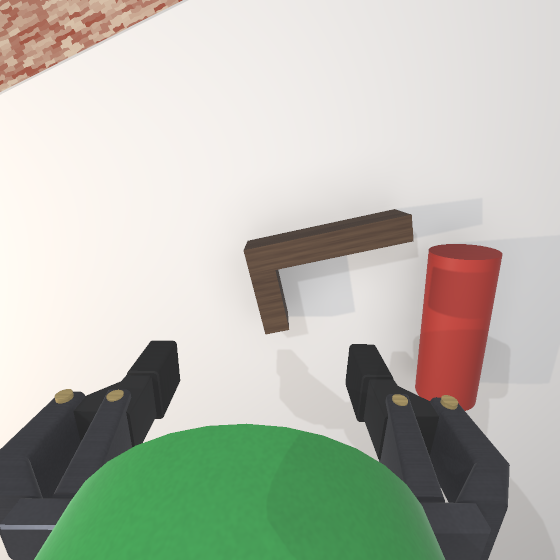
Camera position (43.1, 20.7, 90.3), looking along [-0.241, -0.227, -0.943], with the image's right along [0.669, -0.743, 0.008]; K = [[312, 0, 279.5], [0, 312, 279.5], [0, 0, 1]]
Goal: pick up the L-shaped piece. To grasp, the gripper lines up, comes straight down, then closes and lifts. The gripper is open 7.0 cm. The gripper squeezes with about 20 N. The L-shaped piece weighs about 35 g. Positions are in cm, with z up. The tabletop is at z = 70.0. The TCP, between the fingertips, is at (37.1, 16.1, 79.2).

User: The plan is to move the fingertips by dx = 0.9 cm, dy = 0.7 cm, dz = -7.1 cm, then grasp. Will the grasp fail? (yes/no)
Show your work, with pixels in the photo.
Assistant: Open fingertips: (212, 280) and (325, 282)
Their height above the table: 2.1 cm
Way in: clear.
The fingers overlap it by 0.6 cm from their tips.
Width at the pads: 1.9 cm
Once gripped, the pads press on it head-on.
Weight: about 35 g
Center of mass: (308, 257), 2.9 cm horizontally from the middle of where it's gripped
The pads can hold that.
Answer: no
